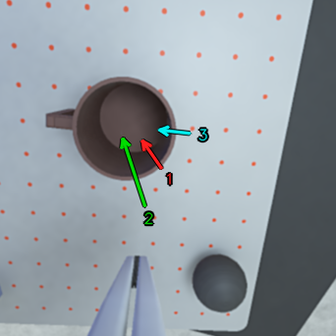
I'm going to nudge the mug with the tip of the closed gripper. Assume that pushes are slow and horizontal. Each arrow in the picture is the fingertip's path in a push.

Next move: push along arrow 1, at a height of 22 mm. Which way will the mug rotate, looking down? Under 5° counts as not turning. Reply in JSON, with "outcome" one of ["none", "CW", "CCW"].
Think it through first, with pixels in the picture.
The push goes from (161, 167) to (142, 141).
In the picture, it goes mostly up.
The center of mass is at (125, 122).
The push's line passes through the center of mass.
Pushing up, through the center of mass, slides it with almost no turn.
Answer: {"outcome": "none"}
